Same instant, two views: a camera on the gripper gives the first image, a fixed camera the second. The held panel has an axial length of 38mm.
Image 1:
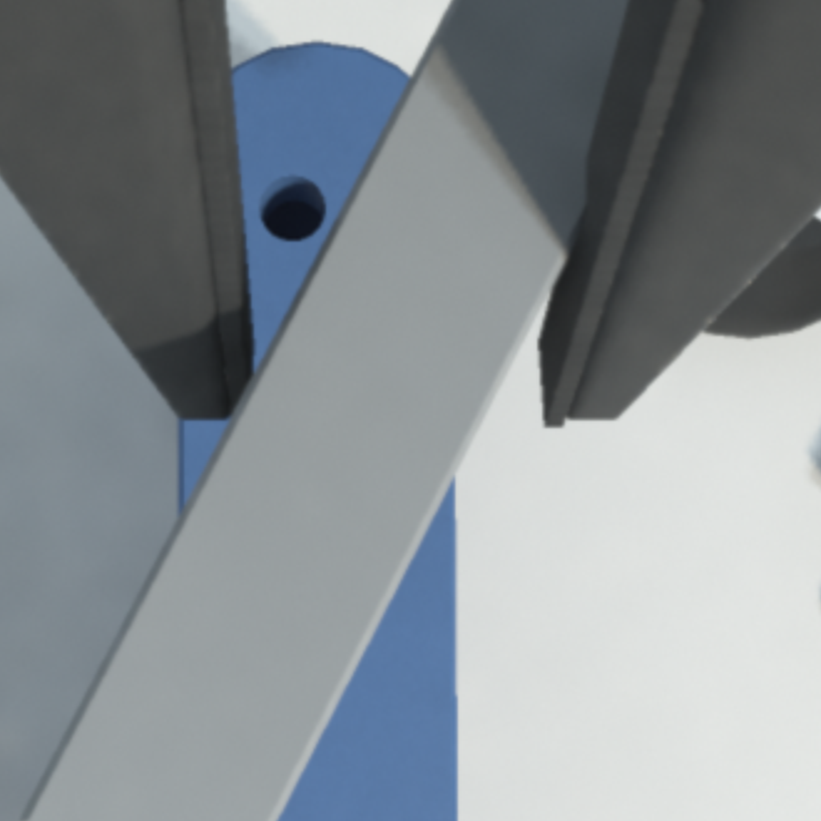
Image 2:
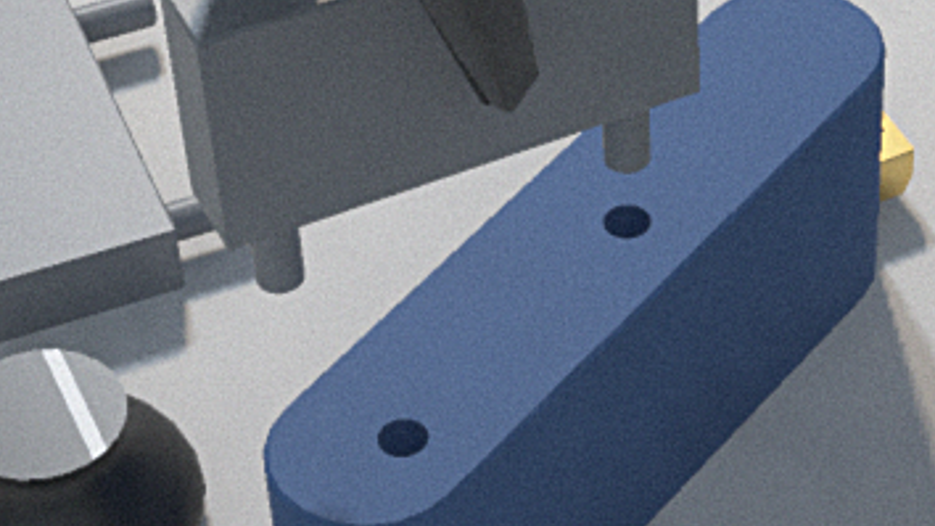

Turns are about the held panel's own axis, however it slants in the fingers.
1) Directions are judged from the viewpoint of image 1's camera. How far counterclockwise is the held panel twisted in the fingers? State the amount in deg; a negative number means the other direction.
-28

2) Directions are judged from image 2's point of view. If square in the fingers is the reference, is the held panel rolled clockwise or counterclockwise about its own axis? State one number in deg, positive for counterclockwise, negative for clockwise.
-28

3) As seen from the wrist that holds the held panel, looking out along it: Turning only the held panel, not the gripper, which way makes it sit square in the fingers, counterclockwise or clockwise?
counterclockwise
